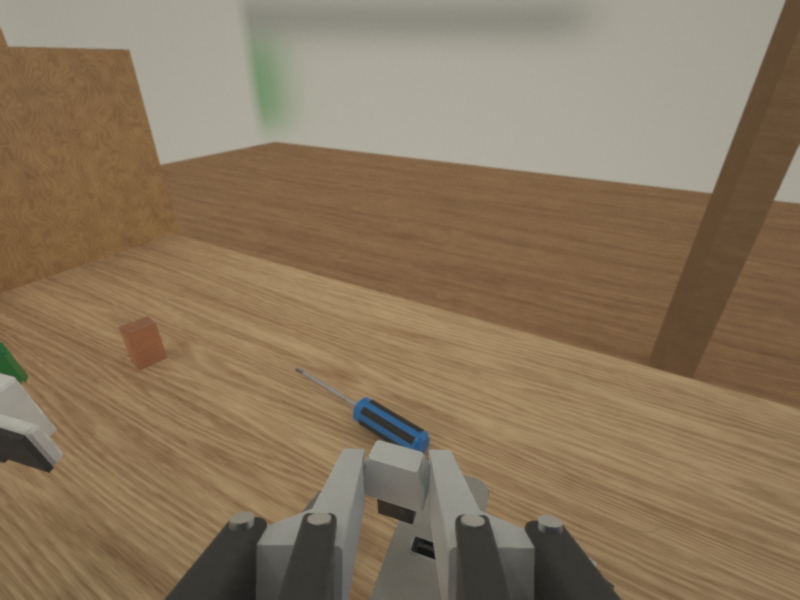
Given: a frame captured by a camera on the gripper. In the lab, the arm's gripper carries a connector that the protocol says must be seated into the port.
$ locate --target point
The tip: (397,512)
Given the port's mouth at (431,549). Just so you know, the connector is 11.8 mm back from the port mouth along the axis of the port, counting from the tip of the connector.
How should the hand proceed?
Tilt the connector's tail end 4° away from the camera, pivoting on its tip. Shift the connector 12 mm right and 4 mm toward the camera. Then guide it straight in.
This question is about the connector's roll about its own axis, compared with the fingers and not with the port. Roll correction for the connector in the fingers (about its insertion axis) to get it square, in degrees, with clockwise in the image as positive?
-18°
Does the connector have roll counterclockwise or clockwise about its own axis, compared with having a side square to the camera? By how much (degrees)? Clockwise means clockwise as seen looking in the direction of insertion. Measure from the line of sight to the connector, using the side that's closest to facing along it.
Clockwise, 20°
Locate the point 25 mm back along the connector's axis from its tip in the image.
(396,465)
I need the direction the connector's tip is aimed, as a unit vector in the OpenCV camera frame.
[0.01, 0.83, 0.55]
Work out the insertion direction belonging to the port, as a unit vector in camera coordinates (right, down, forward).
[-0.01, 0.87, 0.50]
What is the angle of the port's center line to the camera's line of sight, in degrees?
30°
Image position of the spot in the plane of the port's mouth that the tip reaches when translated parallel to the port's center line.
(397,534)
